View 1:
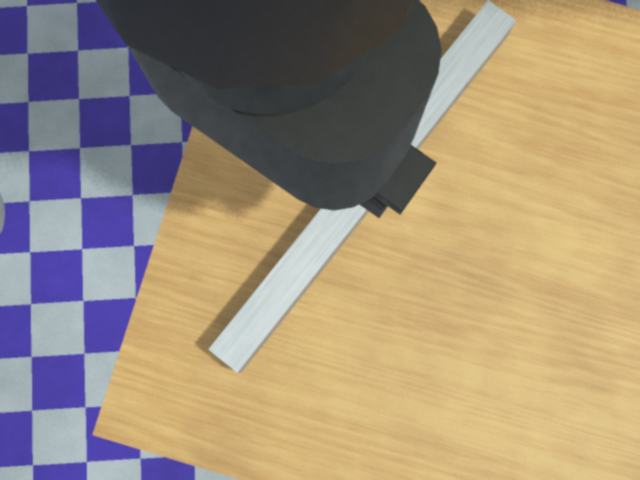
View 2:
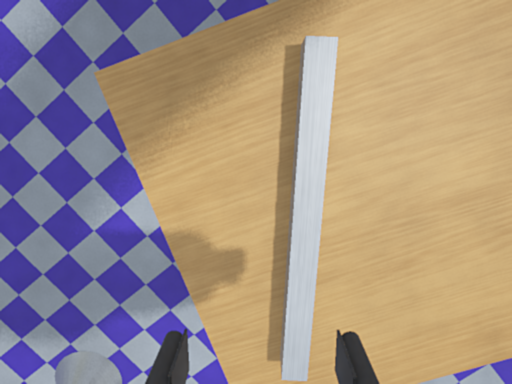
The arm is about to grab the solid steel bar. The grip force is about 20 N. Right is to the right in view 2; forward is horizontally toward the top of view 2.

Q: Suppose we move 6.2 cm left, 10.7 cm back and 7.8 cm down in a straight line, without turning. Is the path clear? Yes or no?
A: Yes
